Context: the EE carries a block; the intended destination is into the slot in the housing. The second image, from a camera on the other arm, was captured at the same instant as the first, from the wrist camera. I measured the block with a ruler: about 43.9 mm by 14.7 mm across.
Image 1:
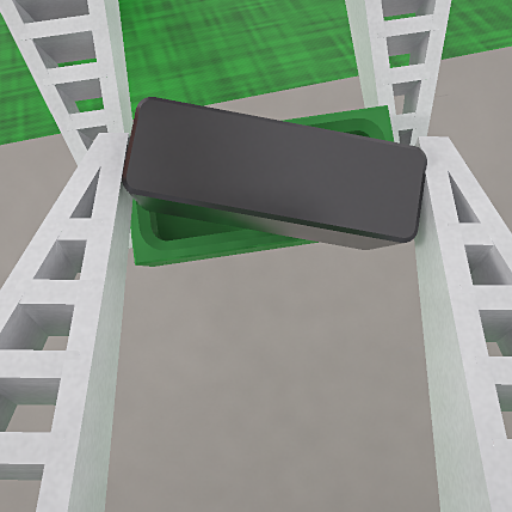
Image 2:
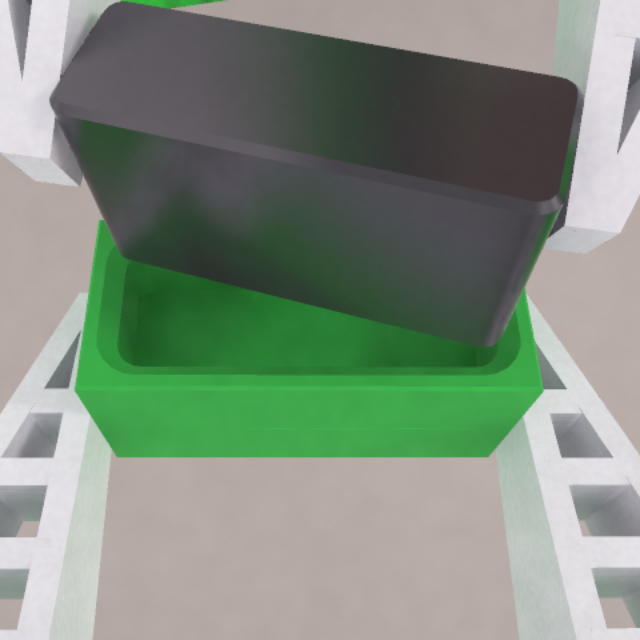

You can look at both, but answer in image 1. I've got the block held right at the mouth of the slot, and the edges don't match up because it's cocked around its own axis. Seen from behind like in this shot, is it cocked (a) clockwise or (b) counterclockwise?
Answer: a

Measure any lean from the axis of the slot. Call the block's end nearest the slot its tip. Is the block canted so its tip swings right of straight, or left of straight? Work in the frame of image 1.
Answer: Left

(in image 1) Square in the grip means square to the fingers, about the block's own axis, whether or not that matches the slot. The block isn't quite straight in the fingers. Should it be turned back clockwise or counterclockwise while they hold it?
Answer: It should be turned back counterclockwise, 9 degrees.

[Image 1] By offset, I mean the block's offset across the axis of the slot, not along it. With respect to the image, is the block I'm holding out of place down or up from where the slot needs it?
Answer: down

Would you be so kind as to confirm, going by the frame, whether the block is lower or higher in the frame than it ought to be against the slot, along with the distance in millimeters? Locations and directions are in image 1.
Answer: Lower, 2.4 mm

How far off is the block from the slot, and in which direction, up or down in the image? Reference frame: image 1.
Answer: 2.4 mm down
